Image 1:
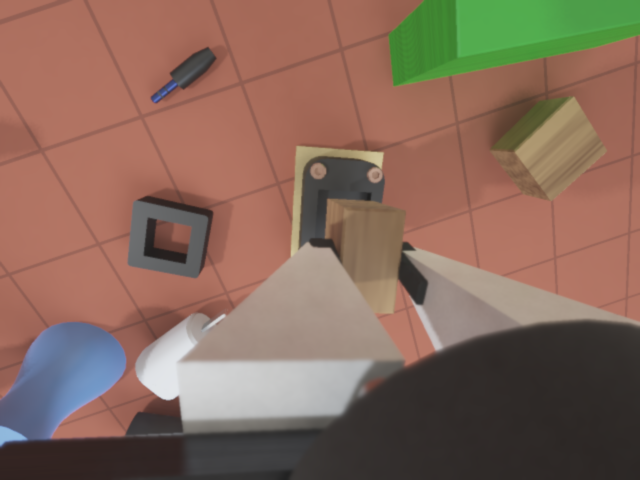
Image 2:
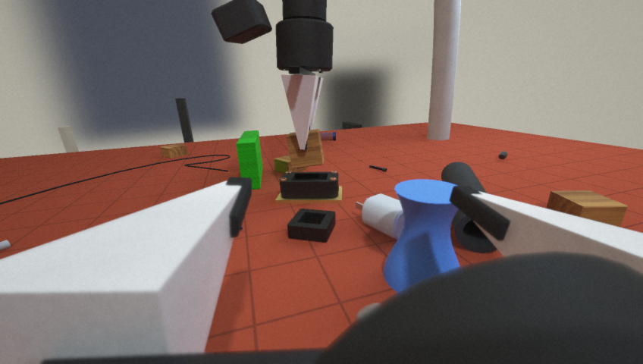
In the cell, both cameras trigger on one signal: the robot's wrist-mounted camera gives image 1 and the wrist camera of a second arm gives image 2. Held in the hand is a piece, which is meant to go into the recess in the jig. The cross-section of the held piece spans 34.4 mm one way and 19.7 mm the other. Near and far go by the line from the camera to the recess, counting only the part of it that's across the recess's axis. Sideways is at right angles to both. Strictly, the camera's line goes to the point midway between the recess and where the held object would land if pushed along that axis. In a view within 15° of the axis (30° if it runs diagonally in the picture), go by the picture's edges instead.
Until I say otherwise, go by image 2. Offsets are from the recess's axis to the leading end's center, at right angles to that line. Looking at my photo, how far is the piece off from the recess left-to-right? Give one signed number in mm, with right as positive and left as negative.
-1.0 mm
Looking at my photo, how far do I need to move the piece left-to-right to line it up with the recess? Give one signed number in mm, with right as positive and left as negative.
+1.0 mm
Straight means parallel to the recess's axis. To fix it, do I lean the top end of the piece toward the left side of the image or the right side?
Right side
